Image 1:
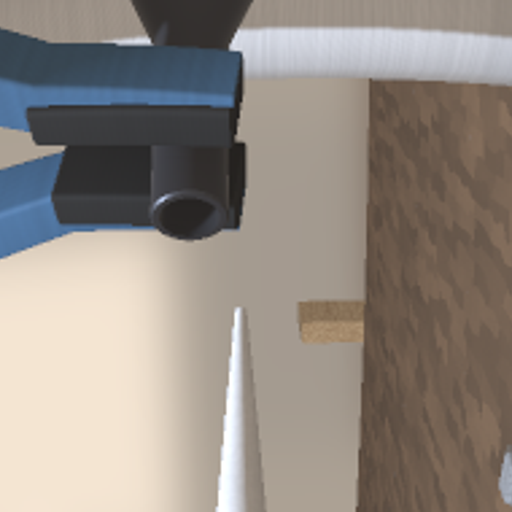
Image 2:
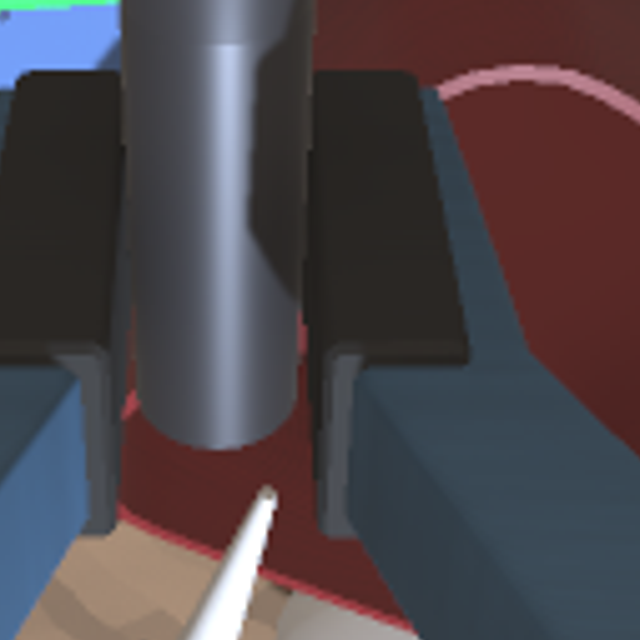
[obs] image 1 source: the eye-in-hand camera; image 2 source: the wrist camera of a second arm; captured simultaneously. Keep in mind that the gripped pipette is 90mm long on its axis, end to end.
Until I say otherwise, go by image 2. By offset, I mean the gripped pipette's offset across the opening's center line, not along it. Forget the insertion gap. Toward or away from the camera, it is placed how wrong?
Too far away from the camera

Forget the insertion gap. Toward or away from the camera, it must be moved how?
Toward the camera

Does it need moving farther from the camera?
No.

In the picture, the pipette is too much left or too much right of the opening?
Too much right

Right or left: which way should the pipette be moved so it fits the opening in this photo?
left

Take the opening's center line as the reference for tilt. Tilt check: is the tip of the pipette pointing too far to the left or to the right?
right

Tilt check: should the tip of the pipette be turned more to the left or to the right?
left

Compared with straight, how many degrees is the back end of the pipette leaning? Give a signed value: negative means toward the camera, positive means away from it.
-2°
